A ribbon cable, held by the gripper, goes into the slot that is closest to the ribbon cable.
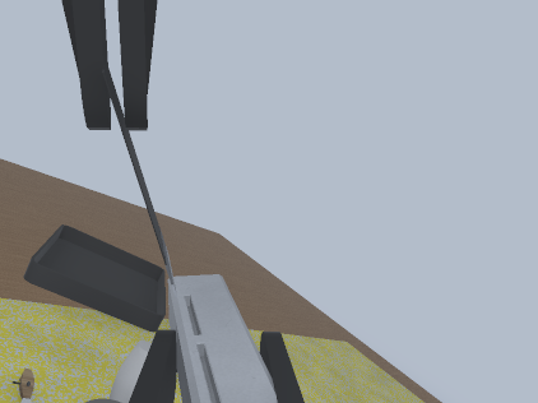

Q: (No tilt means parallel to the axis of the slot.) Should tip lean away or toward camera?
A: toward
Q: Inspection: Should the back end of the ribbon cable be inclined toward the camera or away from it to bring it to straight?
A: The back end should be inclined 9° away from the camera.
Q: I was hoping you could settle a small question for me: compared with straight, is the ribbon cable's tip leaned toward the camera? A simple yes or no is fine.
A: No
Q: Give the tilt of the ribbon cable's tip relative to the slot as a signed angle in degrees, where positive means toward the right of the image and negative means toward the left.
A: +14°
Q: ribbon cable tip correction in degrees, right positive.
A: -14
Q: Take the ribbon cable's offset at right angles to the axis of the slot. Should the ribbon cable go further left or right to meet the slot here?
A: right
